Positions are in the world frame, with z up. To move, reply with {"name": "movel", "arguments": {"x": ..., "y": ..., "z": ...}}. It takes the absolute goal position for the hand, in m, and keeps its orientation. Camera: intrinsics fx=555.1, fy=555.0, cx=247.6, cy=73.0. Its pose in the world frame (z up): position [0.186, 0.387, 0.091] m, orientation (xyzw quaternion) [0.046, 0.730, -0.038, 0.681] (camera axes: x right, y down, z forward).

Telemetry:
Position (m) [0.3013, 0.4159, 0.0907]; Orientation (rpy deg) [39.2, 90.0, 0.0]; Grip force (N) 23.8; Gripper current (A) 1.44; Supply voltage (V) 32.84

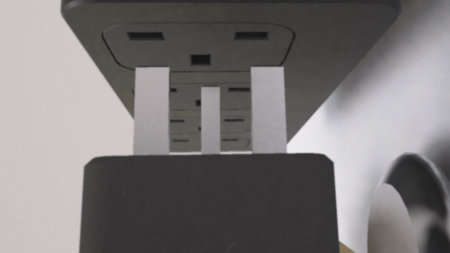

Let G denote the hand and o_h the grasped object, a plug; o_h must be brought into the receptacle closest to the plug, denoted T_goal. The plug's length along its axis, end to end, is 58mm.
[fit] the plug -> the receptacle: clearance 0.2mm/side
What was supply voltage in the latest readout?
32.84 V
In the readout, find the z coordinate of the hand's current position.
0.0907 m
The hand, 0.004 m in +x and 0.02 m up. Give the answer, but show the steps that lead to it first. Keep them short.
Now at [0.3013, 0.4159, 0.0907]
Move by [0.0040, 0.0000, 0.0200]
x: 0.3013 + 0.0040 = 0.3053
y: 0.4159 + 0.0000 = 0.4159
z: 0.0907 + 0.0200 = 0.1107
Answer: {"name": "movel", "arguments": {"x": 0.3053, "y": 0.4159, "z": 0.1107}}
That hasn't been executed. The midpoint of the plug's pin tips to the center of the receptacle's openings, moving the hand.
{"name": "movel", "arguments": {"x": 0.3079, "y": 0.4084, "z": 0.0928}}
